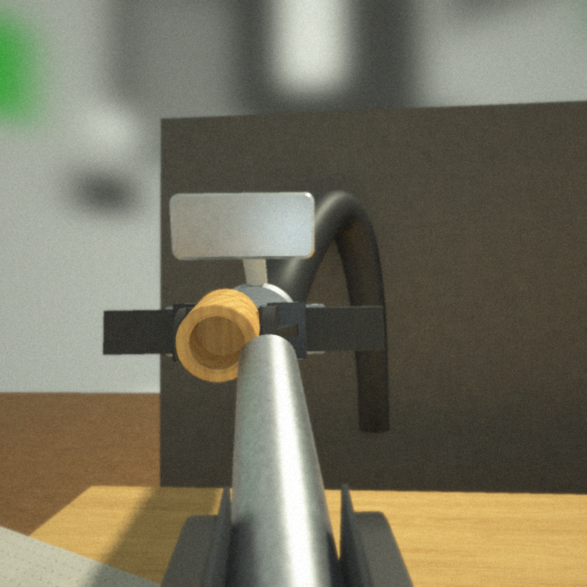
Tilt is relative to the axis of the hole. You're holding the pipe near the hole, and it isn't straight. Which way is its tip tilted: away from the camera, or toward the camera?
toward
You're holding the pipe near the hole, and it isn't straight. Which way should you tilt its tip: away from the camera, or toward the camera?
away
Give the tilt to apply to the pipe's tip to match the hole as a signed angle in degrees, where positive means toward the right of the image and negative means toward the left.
+6°
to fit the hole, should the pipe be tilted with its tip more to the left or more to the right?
right
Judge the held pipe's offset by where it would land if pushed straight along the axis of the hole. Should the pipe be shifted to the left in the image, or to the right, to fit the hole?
It should be shifted to the left.
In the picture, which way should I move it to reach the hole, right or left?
left
